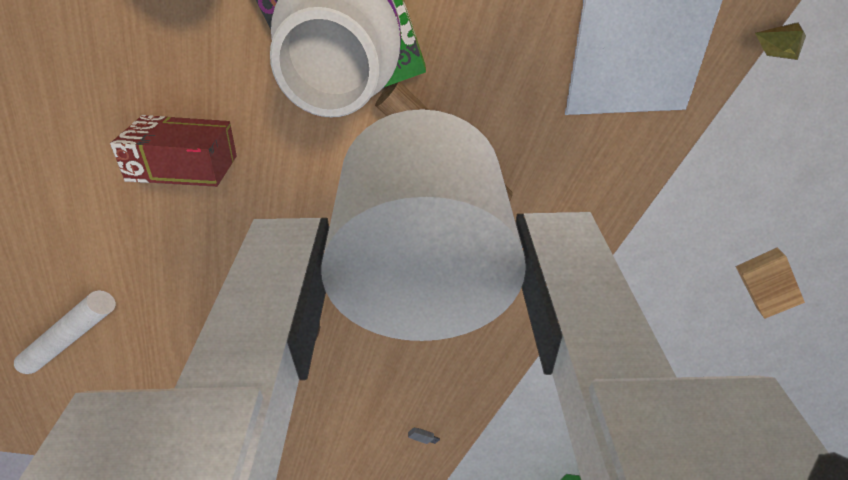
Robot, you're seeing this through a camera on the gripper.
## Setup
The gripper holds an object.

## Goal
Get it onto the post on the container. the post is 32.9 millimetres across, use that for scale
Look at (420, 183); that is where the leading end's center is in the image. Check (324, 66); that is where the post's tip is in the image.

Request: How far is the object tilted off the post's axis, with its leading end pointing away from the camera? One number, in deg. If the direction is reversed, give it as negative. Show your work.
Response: Leading end at (420, 183)
30 mm back along its center line: (423, 275)
If it were straight, that would be at (422, 270)
The difference has a component of 4.8 px further from the camera
At about 4.14 px/mm, that's 4.8 / 4.14 = 1.2 mm
Its back end leans asin(1.2 / 30) = 2° that way, so its leading end points nearer to the camera
Answer: -2

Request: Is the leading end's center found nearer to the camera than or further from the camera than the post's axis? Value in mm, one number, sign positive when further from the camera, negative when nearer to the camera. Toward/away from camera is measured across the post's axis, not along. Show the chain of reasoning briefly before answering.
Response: Leading end at (420, 183), post at (324, 66)
Gap along the axis ≈ 49.8 mm
Pushed straight on, it lands at (419, 101)
Its miss has a component of 9.6 px further from the camera
Scale that way ≈ 3.15 px/mm
Offset = 9.6 / 3.15 = 3.0 mm
Answer: 3.0

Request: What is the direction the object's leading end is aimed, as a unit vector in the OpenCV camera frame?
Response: [-0.02, -0.66, 0.75]

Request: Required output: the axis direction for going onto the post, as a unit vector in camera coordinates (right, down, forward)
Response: [-0.02, -0.63, 0.78]

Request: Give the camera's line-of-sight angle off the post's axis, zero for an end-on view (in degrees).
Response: 21
